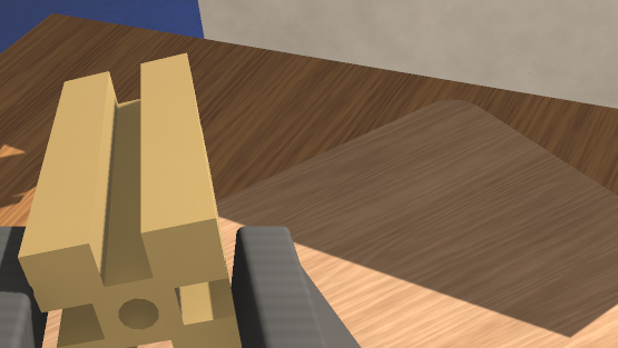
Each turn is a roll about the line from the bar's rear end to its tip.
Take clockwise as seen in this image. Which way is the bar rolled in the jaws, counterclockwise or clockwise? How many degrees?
counterclockwise, 13.4 degrees
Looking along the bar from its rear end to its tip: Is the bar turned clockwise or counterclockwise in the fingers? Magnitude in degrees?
counterclockwise, 13.4 degrees
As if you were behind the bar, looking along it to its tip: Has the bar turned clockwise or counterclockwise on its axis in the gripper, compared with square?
counterclockwise
